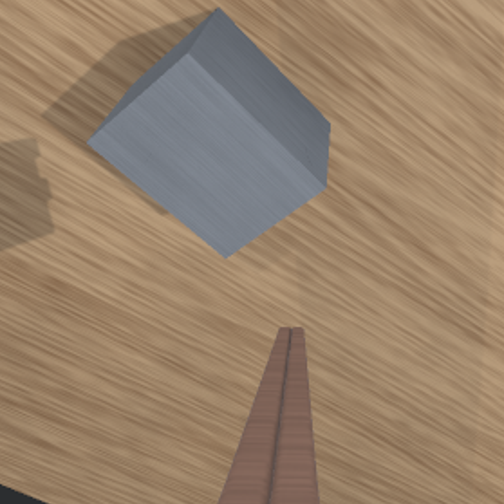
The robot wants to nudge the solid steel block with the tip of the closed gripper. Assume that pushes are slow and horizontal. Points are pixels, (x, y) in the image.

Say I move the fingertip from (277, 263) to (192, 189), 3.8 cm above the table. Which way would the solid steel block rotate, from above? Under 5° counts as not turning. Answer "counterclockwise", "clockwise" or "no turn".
clockwise
